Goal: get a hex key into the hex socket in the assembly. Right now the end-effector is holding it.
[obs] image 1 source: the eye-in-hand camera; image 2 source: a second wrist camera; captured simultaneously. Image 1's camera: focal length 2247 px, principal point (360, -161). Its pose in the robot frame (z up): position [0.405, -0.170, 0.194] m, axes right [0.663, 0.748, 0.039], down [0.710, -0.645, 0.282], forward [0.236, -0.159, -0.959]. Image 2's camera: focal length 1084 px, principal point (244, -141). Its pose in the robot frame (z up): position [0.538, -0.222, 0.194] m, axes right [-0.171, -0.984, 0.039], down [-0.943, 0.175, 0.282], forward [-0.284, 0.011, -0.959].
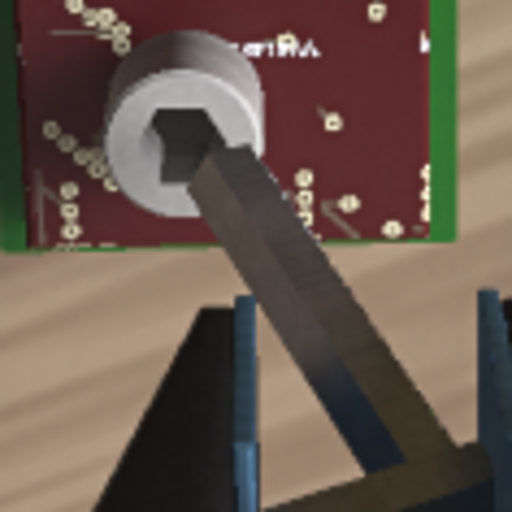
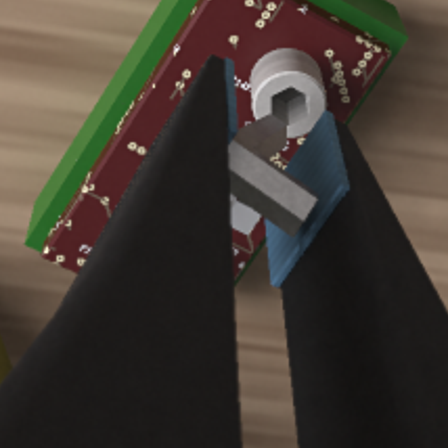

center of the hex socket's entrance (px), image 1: (181, 146)
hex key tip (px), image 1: (225, 175)
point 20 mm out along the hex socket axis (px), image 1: (170, 273)
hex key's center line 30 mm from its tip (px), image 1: (420, 473)
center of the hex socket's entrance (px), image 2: (290, 106)
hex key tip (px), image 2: (269, 134)
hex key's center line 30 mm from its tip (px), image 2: (231, 157)
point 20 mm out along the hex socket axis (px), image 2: (301, 177)
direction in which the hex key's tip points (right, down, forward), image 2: [0.18, 0.15, 0.97]
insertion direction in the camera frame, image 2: [-0.04, -0.28, 0.96]
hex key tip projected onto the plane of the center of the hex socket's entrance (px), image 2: (266, 104)
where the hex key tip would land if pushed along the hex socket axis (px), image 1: (227, 124)
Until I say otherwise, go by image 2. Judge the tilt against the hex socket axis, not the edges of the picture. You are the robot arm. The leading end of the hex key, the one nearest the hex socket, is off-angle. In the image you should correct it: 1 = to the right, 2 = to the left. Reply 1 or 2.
2
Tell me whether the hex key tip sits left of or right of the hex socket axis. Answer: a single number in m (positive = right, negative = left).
-0.004
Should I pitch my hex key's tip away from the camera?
No.
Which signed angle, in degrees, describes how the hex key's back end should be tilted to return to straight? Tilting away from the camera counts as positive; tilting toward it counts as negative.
+27°
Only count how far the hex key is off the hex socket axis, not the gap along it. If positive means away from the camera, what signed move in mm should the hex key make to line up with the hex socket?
+1 mm
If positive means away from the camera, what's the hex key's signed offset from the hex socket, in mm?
-1 mm
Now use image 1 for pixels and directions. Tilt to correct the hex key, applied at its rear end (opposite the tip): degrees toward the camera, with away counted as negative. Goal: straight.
13°
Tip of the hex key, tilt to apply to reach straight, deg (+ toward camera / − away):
-13°
